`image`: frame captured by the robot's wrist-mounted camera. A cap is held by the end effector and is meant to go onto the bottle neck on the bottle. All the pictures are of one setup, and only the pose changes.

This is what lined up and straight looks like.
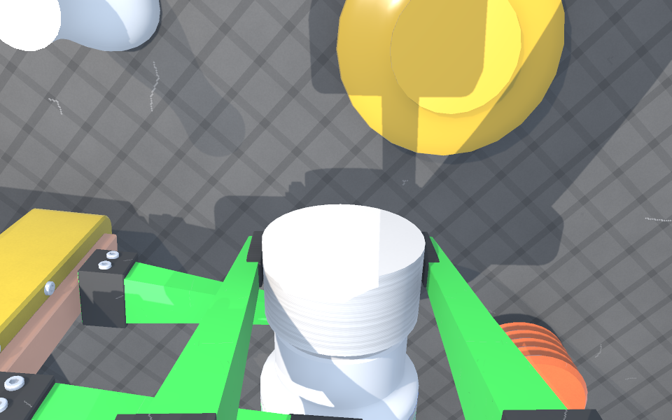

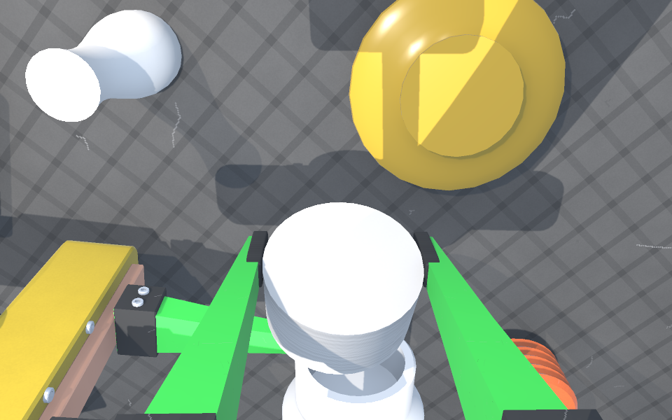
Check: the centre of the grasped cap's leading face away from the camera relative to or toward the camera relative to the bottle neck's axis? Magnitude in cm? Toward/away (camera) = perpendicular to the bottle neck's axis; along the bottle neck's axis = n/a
Toward, 0.05 cm

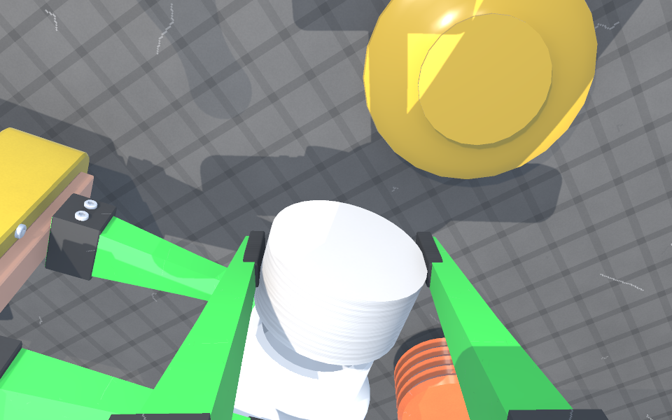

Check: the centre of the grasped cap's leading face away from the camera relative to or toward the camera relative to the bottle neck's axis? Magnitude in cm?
Away, 0.21 cm

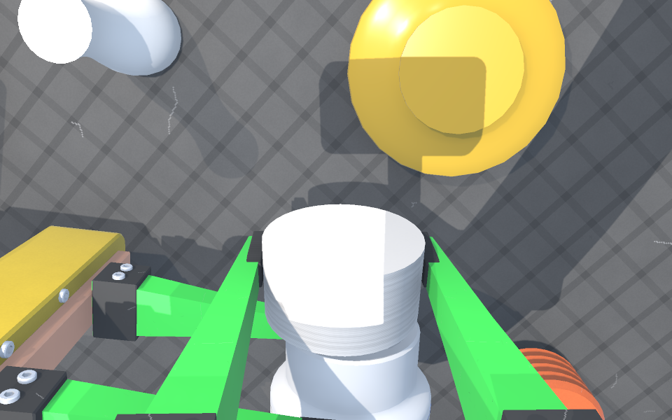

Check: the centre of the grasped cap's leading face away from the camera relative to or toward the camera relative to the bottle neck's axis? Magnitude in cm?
Away, 0.02 cm

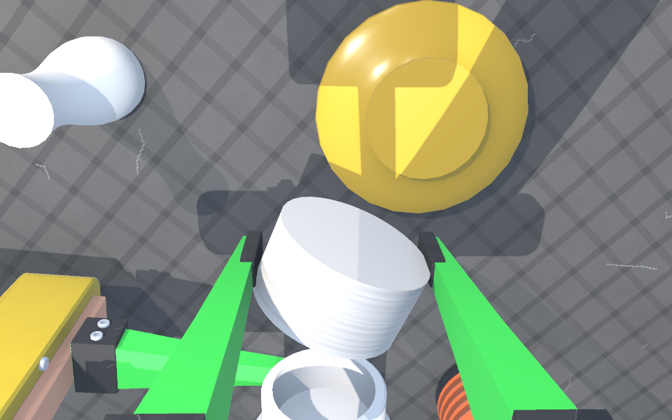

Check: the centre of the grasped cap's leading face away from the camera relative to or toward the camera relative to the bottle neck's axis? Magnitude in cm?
Away, 0.04 cm

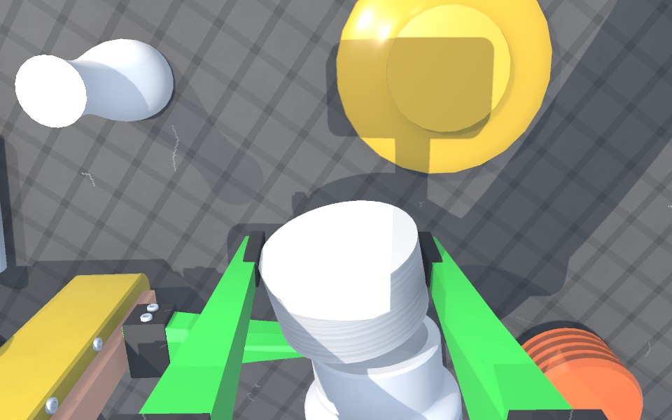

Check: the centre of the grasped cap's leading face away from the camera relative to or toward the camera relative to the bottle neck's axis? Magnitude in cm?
Toward, 0.04 cm
